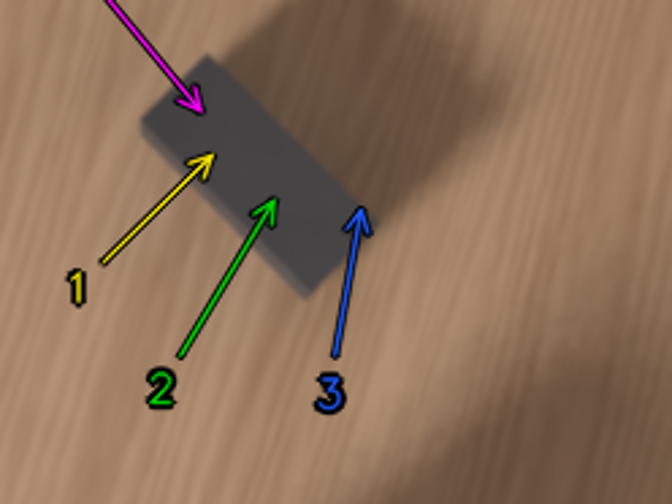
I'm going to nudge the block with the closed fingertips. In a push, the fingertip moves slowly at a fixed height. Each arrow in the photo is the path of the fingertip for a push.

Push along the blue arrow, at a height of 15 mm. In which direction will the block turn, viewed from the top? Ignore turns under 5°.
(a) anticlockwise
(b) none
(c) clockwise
a
